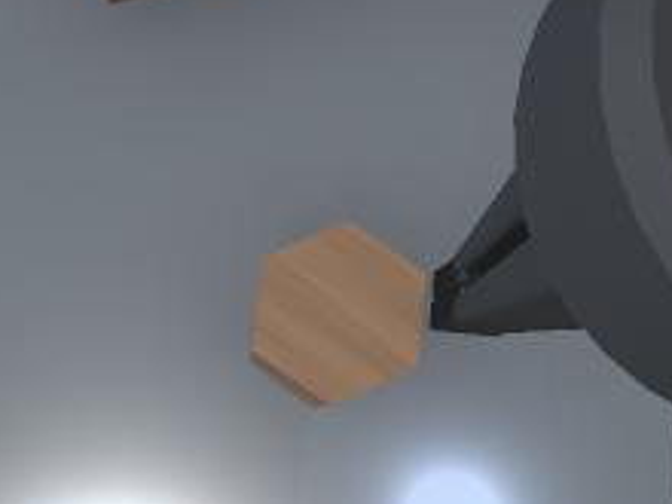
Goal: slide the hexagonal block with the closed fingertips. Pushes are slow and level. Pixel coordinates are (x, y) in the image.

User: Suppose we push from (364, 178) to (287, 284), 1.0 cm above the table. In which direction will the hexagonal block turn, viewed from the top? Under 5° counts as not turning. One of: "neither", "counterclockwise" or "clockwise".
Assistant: counterclockwise
